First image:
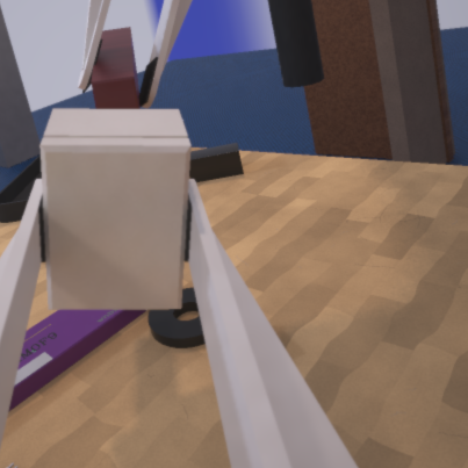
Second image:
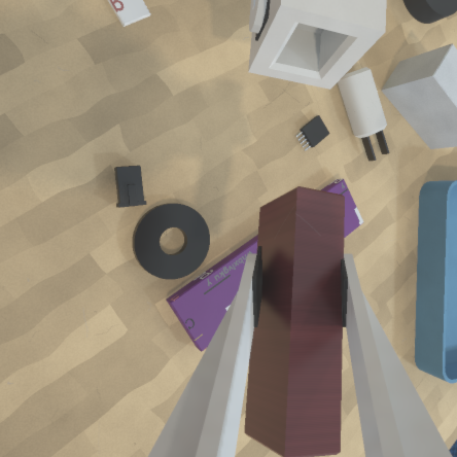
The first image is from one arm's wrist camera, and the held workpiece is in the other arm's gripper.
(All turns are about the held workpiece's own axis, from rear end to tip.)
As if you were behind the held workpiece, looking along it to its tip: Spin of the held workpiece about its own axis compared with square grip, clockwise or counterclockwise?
Clockwise
